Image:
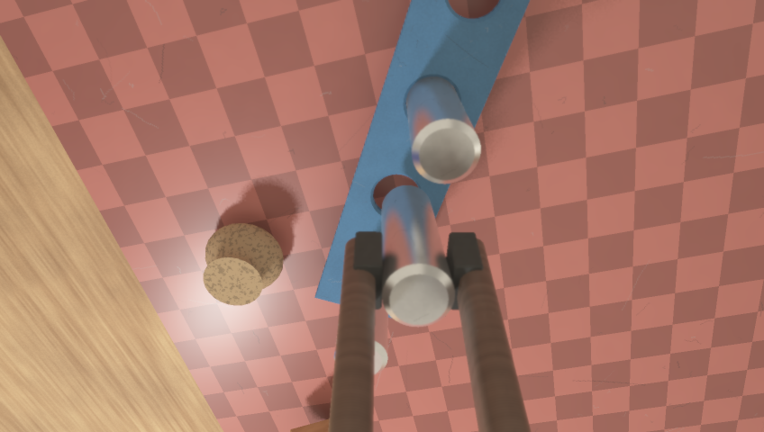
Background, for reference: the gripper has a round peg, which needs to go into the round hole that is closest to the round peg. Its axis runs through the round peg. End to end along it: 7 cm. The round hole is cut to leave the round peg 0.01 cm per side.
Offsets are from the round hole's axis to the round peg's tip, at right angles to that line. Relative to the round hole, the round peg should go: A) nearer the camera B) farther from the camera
B

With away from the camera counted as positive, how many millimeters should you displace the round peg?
1 mm

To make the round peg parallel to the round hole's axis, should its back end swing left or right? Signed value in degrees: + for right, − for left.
-1.4

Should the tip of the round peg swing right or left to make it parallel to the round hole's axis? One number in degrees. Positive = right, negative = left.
1.4

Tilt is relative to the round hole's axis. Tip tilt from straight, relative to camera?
6.2° away from the camera.

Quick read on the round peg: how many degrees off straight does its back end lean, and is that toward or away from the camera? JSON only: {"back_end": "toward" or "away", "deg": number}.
{"back_end": "toward", "deg": 6.2}

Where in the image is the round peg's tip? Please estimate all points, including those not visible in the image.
(406, 207)

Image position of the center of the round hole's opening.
(396, 197)

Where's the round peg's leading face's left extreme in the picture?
(386, 208)

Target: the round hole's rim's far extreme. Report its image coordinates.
(397, 217)

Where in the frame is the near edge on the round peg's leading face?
(405, 188)

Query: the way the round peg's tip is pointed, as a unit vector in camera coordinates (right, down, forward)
[0.00, -0.37, 0.93]

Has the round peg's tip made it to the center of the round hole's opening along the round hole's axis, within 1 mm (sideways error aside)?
no

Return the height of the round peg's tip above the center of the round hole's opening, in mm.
11

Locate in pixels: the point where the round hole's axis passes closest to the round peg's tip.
(396, 209)

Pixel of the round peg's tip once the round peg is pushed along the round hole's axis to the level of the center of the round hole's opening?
(405, 194)

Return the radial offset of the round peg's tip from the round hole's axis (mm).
4
